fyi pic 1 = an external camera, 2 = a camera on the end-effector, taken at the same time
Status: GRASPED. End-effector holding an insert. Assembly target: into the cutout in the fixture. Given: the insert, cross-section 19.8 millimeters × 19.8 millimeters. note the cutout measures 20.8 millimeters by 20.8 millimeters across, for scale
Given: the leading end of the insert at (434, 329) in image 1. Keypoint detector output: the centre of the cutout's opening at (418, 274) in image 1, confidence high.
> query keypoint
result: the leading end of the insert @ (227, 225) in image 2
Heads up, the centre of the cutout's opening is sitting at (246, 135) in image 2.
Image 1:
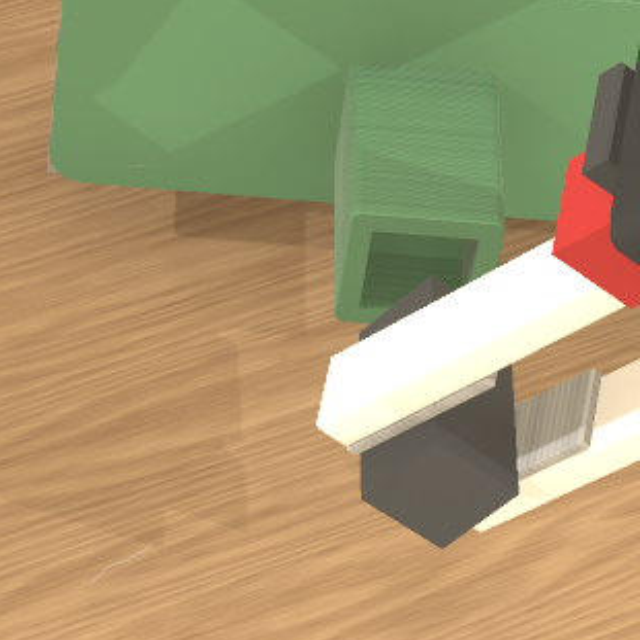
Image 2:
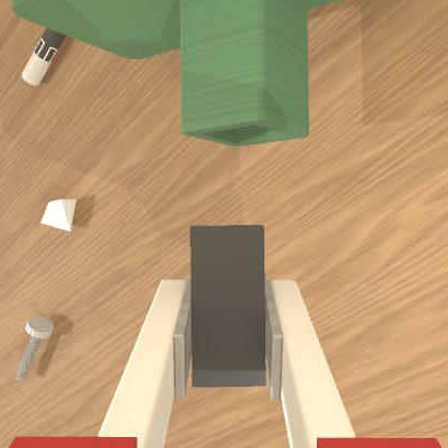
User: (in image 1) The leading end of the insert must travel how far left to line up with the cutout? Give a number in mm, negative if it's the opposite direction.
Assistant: 2.7
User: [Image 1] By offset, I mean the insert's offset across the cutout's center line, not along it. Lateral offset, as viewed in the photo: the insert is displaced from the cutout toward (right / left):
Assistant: Right
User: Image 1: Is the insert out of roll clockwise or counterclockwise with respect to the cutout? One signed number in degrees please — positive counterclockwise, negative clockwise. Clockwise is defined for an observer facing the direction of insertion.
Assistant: -35
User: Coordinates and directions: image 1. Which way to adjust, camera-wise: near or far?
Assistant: Far.
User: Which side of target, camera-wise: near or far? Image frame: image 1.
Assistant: Near.
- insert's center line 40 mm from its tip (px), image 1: (439, 484)
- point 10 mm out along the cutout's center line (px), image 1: (419, 309)
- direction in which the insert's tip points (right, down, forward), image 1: [0.09, -0.69, 0.72]
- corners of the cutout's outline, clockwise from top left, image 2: (199, 134), (257, 125), (292, 136), (237, 143)
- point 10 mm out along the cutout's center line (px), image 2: (247, 167)
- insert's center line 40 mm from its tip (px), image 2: (229, 364)
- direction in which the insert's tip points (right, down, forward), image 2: [-0.01, -1.00, 0.01]
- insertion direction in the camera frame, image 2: [-0.01, -1.00, 0.01]
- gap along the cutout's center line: 28.1 mm
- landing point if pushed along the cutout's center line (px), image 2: (226, 128)
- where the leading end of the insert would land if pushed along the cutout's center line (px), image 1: (431, 229)
